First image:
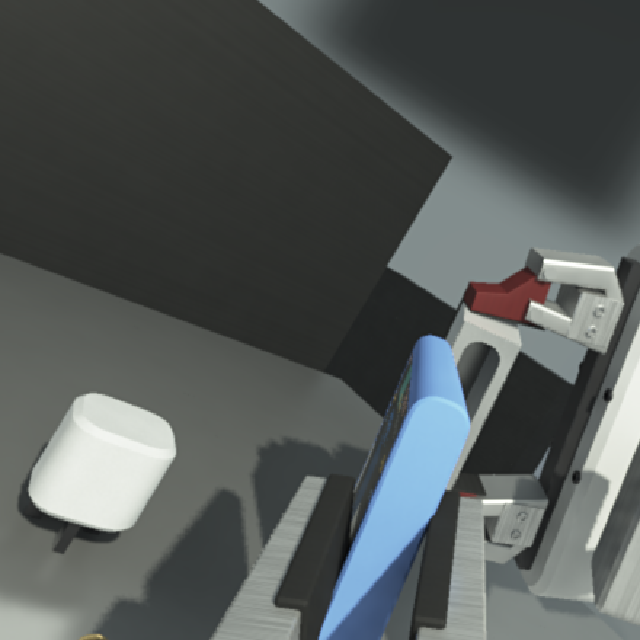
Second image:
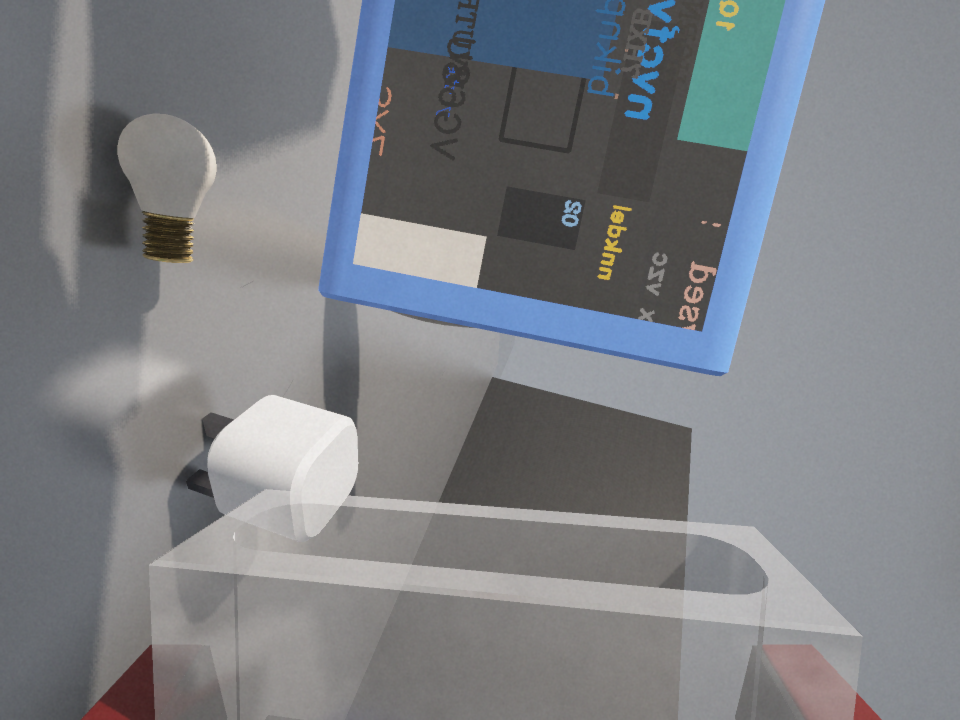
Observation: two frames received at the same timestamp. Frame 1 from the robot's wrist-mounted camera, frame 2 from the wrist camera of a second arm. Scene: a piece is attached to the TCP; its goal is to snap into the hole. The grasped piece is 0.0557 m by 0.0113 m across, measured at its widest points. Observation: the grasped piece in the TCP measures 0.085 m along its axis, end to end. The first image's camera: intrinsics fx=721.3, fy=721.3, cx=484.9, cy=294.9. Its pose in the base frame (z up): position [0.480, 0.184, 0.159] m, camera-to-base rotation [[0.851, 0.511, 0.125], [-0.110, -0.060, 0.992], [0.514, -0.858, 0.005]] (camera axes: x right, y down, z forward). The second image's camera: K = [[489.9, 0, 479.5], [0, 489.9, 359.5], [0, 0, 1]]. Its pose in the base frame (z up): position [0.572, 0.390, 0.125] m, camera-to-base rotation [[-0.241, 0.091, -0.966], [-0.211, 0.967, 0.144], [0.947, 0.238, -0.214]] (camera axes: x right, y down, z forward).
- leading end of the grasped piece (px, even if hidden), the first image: (402, 424)
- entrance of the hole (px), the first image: (451, 420)
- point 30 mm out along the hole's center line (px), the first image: (447, 460)
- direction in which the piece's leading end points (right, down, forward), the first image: [-0.08, -0.07, 0.99]
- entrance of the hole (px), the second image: (487, 541)
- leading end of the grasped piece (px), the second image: (515, 333)
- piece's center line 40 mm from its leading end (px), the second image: (578, 26)
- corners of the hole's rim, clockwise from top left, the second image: (212, 546), (276, 500), (734, 537), (788, 599)
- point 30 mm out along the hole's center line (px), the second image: (495, 267)
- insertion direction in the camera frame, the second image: [-0.03, 0.99, 0.10]
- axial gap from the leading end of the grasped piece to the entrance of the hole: 22.4 mm
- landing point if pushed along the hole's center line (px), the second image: (510, 491)
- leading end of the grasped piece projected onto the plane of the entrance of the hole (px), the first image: (409, 397)
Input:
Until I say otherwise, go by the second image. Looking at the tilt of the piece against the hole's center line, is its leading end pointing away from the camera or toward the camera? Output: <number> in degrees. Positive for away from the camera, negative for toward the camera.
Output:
0.9
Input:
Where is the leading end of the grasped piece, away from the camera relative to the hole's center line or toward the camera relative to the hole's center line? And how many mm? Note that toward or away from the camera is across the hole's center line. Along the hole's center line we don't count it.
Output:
away, 15.6 mm
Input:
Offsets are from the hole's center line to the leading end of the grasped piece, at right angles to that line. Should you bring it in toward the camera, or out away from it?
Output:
In toward the camera
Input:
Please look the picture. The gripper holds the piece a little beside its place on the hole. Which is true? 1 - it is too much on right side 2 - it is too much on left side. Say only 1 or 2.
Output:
1
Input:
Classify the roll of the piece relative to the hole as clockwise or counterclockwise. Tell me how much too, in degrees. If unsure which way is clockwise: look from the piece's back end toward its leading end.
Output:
counterclockwise, 1.3°
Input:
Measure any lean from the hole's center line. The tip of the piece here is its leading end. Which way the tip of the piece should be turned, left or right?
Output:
It should be turned to the right.
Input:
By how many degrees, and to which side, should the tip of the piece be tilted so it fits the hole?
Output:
9.4° to the right
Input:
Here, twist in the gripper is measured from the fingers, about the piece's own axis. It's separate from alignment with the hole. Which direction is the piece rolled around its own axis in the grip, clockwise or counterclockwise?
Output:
clockwise
